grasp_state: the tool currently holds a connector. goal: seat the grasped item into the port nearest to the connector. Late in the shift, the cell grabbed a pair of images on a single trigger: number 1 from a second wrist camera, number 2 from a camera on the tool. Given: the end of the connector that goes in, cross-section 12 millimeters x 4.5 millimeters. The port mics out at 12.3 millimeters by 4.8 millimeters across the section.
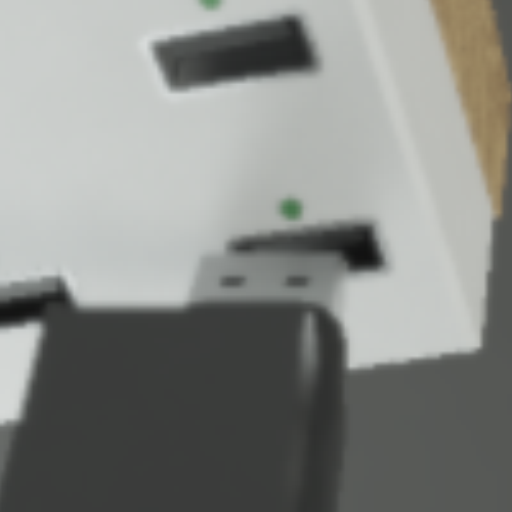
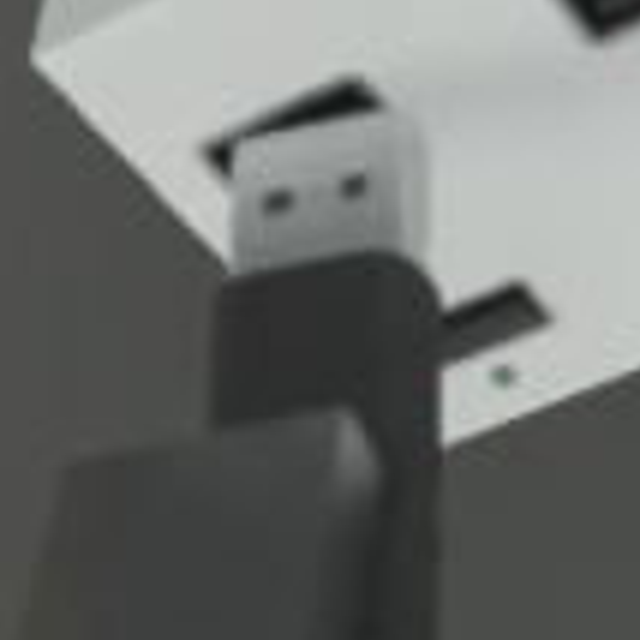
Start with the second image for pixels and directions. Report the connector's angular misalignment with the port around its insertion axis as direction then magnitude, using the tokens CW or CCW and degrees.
CW 12

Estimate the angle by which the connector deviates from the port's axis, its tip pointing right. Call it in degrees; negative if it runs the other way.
-4

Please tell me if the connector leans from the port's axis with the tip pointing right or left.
left

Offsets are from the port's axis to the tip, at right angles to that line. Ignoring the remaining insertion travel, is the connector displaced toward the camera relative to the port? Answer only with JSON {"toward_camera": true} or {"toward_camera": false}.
{"toward_camera": true}

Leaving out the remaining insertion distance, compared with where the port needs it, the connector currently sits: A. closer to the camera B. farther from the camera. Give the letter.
A

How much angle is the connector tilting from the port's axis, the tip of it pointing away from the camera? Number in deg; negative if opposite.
-10

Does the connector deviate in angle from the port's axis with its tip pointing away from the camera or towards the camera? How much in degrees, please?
10° towards

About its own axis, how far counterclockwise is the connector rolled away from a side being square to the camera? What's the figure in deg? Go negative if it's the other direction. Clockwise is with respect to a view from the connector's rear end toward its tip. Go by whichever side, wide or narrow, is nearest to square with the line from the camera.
25

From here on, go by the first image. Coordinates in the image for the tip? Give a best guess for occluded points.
(274, 275)

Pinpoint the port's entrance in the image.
(310, 257)

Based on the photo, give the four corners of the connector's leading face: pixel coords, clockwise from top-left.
(200, 251), (344, 251), (347, 299), (206, 299)

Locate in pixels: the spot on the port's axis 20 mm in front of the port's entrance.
(280, 411)

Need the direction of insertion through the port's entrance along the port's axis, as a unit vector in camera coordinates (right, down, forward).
[0.02, -0.71, 0.71]

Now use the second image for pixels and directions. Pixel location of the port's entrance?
(299, 140)

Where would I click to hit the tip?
(333, 143)

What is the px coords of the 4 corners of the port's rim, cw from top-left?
(202, 151), (354, 80), (396, 130), (246, 198)

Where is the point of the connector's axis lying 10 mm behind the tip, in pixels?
(329, 268)

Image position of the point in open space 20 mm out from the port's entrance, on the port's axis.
(272, 357)

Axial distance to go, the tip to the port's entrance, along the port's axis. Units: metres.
0.0019 m

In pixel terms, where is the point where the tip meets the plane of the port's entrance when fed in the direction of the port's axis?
(335, 124)

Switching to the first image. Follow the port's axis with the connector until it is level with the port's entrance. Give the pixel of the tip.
(277, 262)
